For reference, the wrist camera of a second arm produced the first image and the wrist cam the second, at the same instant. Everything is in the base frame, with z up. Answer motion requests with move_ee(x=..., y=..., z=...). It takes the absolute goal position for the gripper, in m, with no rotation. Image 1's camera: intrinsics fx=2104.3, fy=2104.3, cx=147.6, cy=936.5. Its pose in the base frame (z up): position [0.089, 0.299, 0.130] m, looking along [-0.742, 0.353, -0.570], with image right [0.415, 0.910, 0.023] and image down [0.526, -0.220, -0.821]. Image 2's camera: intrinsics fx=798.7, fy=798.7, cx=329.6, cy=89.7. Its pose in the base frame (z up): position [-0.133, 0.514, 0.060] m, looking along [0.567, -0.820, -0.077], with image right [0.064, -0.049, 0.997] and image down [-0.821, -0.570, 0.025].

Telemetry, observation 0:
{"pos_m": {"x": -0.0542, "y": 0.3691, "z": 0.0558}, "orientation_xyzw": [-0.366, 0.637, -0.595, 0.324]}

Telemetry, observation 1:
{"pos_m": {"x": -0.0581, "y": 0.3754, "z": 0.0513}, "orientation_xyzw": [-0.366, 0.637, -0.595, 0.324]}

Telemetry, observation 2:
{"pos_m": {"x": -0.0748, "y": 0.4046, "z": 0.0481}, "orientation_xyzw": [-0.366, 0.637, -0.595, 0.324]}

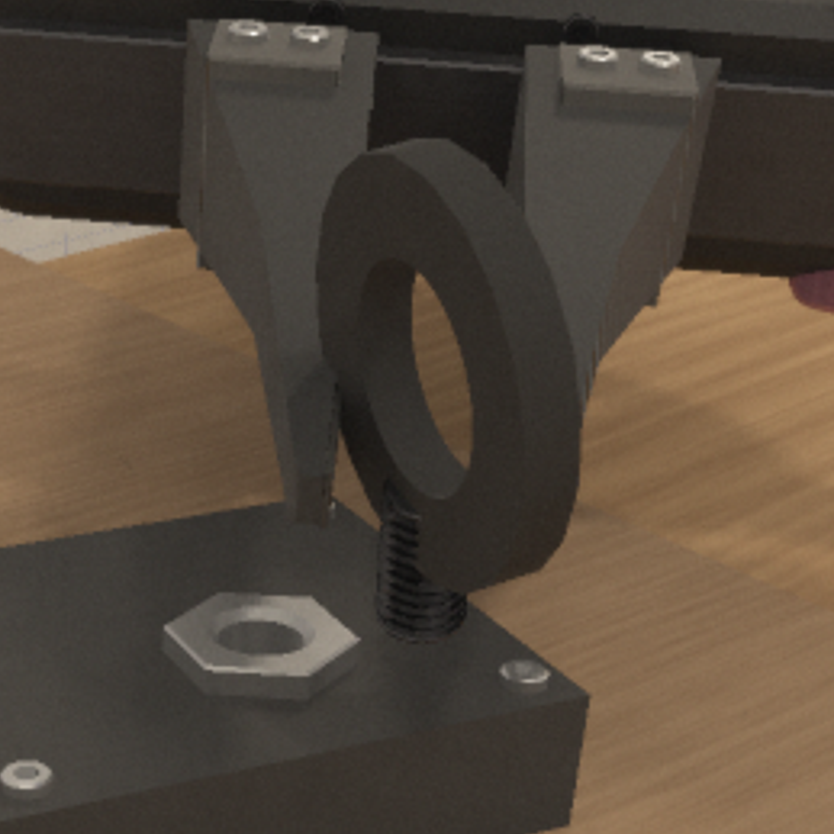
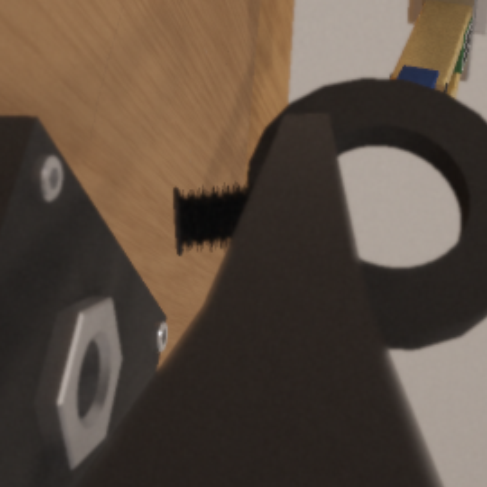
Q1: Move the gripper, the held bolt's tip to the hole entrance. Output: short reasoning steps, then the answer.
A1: Now at {"x": -0.0748, "y": 0.4046, "z": 0.0481}
Move by {"x": -0.0198, "y": -0.0085, "z": -0.0094}
x: -0.0748 - 0.0198 = -0.0946
y: 0.4046 - 0.0085 = 0.3961
z: 0.0481 - 0.0094 = 0.0387
Answer: move_ee(x=-0.0946, y=0.3961, z=0.0387)
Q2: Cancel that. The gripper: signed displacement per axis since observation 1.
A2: {"x": -0.0167, "y": 0.0292, "z": -0.0032}
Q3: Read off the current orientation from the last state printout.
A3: [-0.366, 0.637, -0.595, 0.324]
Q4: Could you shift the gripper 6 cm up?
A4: move_ee(x=-0.0748, y=0.4046, z=0.1081)
